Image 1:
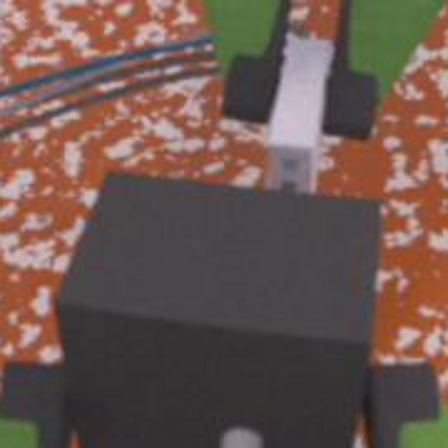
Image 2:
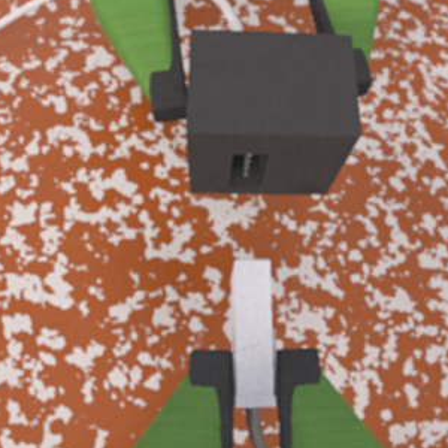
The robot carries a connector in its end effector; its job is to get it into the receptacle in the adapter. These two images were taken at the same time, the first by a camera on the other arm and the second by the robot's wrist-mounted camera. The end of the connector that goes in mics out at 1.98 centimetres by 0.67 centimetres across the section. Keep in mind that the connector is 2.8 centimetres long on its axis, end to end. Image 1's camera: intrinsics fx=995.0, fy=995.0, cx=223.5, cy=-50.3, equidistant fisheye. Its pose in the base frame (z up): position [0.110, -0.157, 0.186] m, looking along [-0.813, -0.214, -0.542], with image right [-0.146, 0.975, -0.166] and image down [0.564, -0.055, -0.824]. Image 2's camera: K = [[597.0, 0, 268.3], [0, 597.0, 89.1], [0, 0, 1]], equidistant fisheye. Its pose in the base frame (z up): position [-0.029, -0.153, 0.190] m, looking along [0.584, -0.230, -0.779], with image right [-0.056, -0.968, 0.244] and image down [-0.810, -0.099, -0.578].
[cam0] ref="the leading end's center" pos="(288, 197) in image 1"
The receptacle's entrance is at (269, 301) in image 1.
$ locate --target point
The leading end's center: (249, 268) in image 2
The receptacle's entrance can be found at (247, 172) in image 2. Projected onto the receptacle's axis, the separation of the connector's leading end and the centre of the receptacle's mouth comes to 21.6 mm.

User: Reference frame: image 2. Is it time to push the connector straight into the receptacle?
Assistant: Yes. It's lined up and straight, so push it straight in.
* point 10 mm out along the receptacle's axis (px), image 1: (279, 250)
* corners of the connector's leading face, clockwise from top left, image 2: (235, 259), (270, 259), (261, 277), (231, 277)
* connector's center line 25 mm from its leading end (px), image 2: (251, 388)
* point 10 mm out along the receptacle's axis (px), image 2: (248, 215)
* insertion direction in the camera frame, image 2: [-0.02, -0.88, 0.47]
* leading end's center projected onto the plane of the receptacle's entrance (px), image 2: (248, 172)
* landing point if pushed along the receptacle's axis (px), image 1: (268, 301)
